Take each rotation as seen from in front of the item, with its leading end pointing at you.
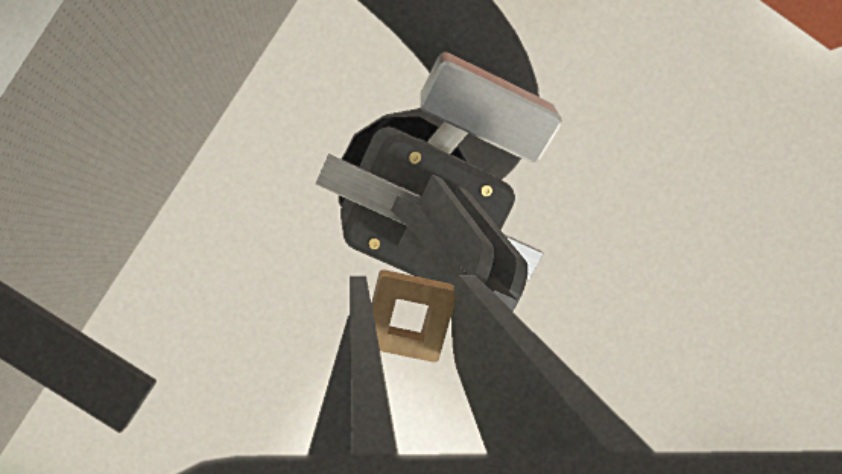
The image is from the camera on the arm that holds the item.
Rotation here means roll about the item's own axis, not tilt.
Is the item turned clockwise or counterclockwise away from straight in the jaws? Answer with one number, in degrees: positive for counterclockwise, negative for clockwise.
13.4
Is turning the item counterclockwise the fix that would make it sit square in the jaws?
No
